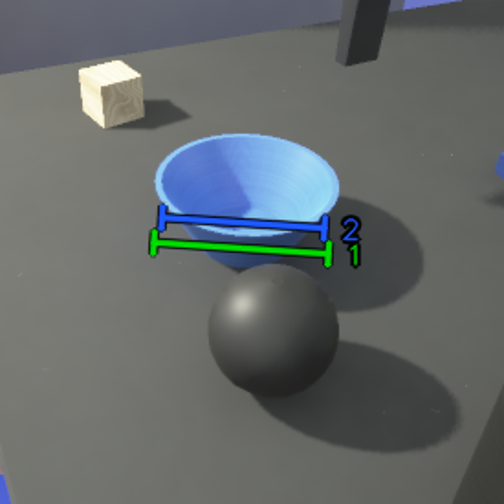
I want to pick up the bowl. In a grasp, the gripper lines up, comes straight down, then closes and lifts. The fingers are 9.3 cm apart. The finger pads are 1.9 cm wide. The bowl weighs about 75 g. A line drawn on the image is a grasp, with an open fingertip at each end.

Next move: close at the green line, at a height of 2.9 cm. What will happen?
It slips out as the fingers close.
